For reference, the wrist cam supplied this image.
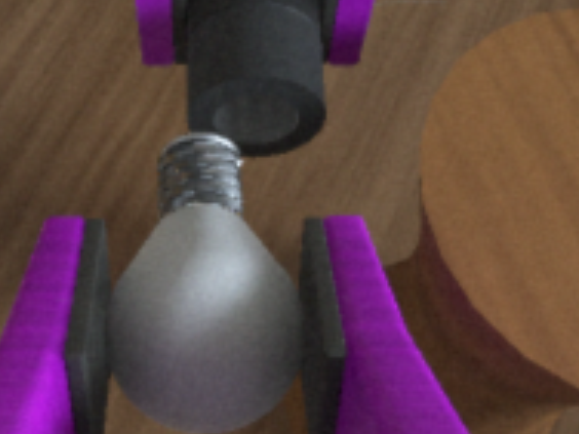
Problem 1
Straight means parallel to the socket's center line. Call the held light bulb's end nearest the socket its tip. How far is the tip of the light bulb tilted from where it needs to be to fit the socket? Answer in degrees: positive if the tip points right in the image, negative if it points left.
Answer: -2°

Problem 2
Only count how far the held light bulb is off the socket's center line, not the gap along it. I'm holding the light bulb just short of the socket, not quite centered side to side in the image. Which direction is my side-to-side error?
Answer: Leftward.

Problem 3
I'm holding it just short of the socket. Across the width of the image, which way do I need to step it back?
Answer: To the right.

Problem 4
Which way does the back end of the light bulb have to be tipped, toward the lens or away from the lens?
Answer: Away from the lens

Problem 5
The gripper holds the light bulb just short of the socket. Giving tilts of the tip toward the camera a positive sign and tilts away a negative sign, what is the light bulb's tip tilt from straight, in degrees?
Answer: -2°

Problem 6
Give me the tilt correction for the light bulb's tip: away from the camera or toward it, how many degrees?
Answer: Toward the camera, 2°

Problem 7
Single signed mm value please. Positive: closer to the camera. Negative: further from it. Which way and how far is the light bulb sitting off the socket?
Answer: 5.6

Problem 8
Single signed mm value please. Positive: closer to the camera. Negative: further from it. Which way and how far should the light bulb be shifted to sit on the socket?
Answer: -5.6
